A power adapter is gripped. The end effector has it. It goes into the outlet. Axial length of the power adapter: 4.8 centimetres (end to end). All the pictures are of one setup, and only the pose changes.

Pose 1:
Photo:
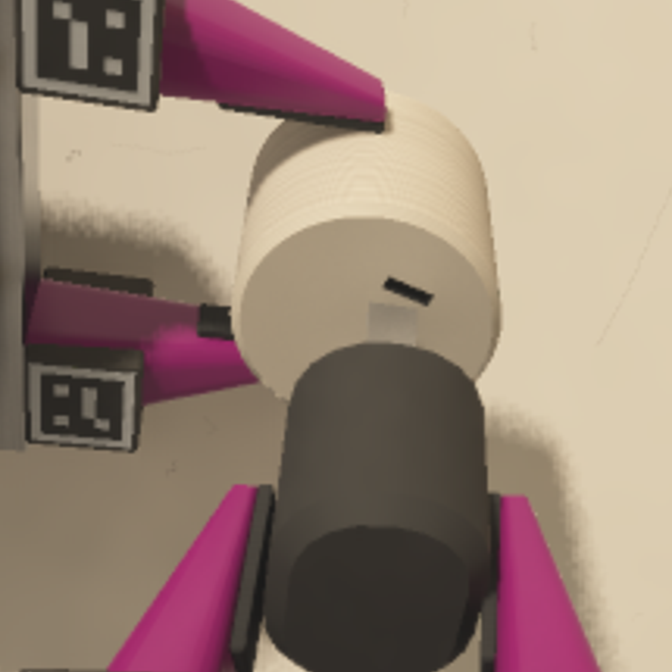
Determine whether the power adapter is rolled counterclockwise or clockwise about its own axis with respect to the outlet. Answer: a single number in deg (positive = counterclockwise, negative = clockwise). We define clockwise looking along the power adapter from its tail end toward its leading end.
18

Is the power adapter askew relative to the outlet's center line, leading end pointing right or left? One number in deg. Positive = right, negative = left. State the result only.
1
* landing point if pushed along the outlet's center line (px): (385, 337)
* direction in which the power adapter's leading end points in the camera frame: [-0.03, -0.68, 0.74]

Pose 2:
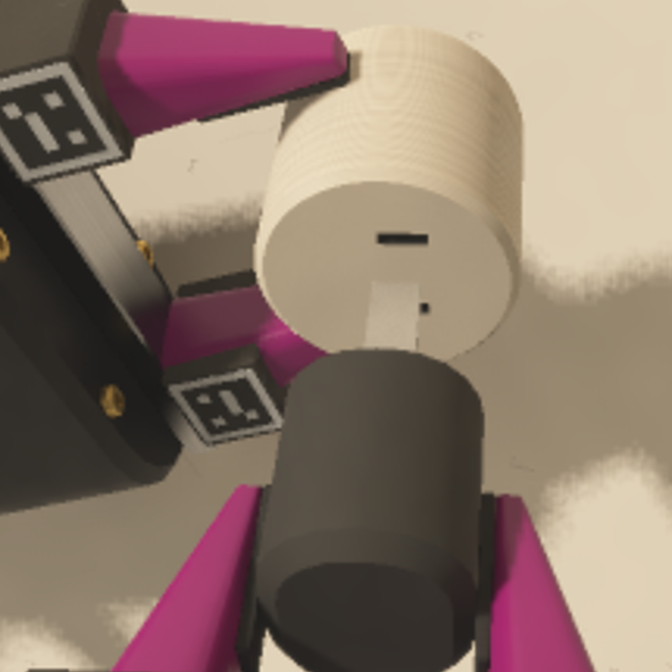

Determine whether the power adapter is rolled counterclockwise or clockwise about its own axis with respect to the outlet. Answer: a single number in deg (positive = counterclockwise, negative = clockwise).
0

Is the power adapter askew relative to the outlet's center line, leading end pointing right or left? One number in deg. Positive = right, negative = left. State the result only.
0
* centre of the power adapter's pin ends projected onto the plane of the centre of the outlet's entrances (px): (404, 274)
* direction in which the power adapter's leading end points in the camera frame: [0.03, -0.79, 0.62]

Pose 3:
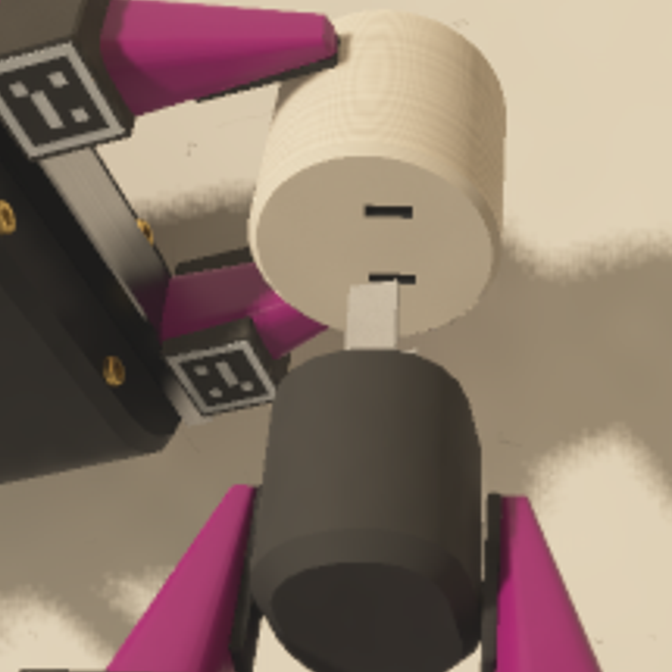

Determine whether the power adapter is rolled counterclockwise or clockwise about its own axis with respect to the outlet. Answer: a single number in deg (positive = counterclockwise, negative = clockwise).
10

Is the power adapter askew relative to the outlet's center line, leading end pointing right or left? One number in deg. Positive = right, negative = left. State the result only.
-2
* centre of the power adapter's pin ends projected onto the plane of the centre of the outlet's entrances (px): (396, 227)
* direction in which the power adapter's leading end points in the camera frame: [-0.01, -0.79, 0.62]

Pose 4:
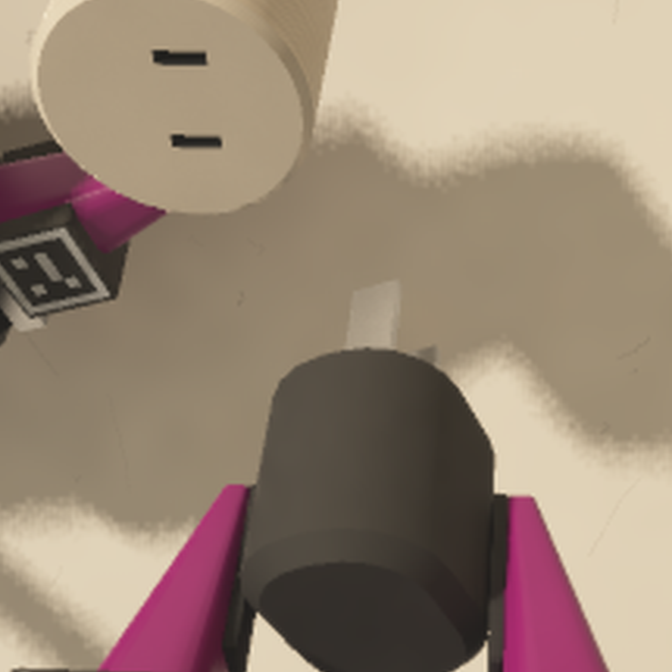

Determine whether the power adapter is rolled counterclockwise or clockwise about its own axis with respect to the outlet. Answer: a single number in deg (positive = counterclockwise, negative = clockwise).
23

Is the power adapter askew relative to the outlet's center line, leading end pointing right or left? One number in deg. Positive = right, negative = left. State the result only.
0
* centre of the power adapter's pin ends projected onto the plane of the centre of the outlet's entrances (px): (408, 225)
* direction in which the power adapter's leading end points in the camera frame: [0.04, -0.79, 0.62]

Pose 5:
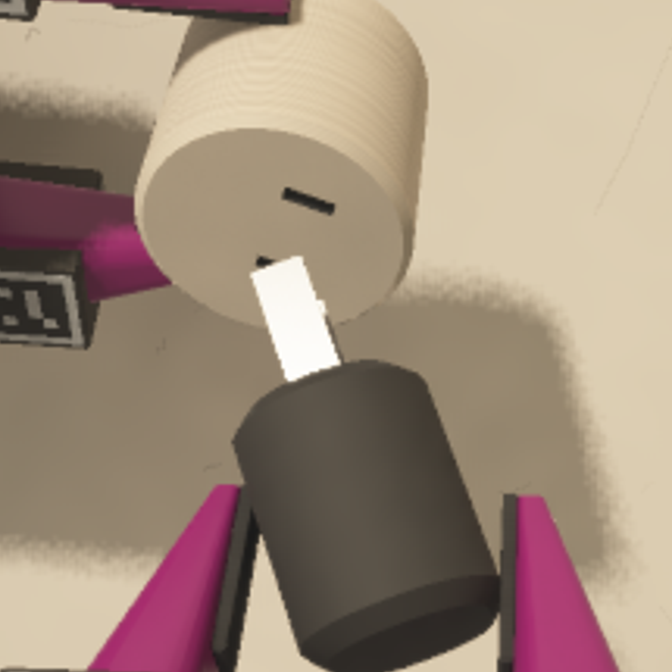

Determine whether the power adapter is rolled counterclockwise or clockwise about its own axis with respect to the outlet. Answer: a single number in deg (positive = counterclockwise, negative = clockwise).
32

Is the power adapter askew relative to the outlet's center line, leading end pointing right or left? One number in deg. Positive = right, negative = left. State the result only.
-26
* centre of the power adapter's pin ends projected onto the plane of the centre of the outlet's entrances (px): (300, 225)
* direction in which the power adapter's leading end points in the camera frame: [-0.34, -0.89, 0.29]

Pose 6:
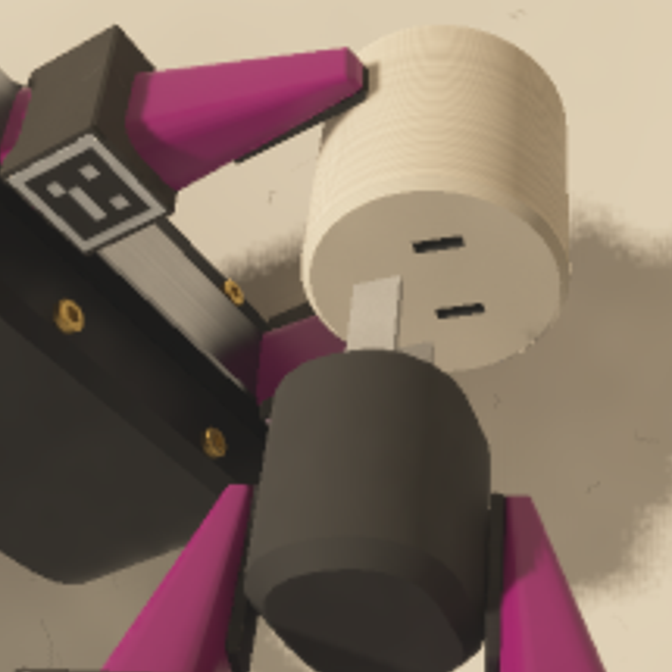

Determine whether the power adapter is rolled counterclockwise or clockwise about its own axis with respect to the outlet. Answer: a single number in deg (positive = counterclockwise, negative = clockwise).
4

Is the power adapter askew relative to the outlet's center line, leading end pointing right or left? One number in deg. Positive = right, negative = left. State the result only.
0
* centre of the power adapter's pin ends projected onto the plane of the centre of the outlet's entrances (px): (399, 276)
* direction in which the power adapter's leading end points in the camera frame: [0.03, -0.81, 0.59]
